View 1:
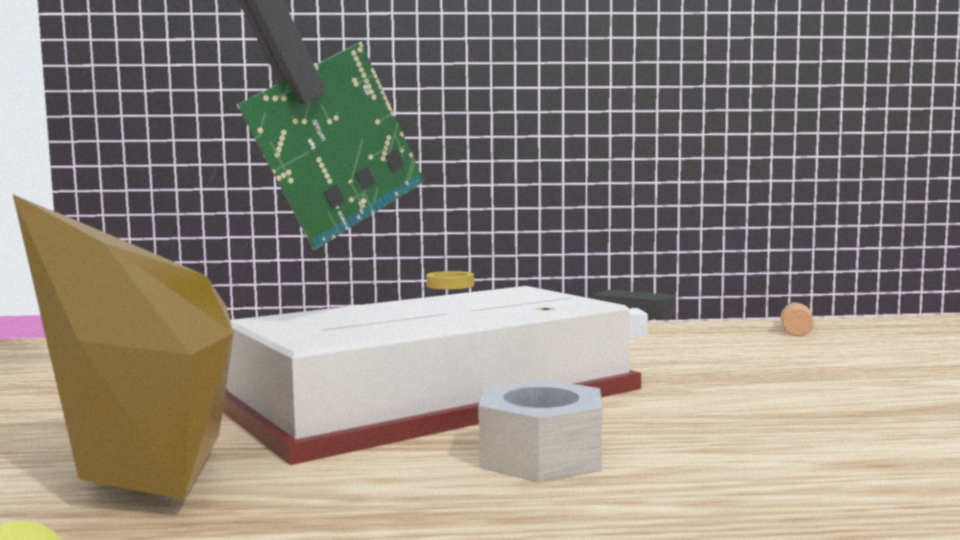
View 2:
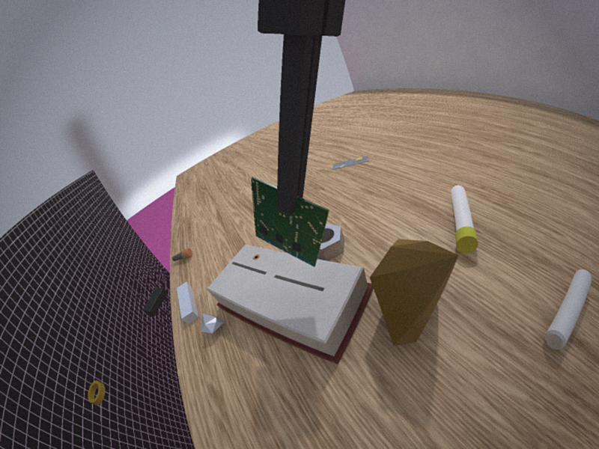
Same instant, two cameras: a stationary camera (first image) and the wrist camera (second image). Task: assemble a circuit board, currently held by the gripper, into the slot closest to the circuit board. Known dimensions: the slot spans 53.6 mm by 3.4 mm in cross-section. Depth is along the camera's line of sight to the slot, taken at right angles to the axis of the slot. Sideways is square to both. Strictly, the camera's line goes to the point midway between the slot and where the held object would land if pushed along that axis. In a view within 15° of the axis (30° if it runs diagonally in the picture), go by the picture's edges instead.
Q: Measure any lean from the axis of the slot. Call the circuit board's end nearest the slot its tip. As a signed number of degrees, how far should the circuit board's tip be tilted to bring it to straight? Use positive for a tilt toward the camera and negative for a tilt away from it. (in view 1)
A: +14°

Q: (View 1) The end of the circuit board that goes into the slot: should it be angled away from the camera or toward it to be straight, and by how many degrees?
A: Toward the camera, 14°

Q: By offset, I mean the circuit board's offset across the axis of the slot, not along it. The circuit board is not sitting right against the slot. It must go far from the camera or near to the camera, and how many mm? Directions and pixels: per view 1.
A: Far from the camera, by 2 mm.

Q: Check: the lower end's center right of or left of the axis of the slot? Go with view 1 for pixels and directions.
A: Left

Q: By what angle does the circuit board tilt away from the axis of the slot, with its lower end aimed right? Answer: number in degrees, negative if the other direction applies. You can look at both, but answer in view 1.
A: 23
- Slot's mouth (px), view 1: (386, 321)
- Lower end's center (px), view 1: (370, 214)
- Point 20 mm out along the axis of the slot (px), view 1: (385, 270)
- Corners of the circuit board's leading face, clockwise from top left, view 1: (314, 249), (421, 182), (423, 182), (316, 249)
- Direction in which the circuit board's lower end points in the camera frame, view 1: [0.37, 0.84, 0.38]
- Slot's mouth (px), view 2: (297, 282)
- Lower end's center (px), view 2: (284, 250)
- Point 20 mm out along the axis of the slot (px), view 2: (289, 267)
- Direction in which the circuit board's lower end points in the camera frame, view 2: [-0.08, 0.66, 0.75]
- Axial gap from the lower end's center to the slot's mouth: 41 mm
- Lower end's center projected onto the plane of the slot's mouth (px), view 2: (302, 283)
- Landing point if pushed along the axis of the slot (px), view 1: (373, 323)
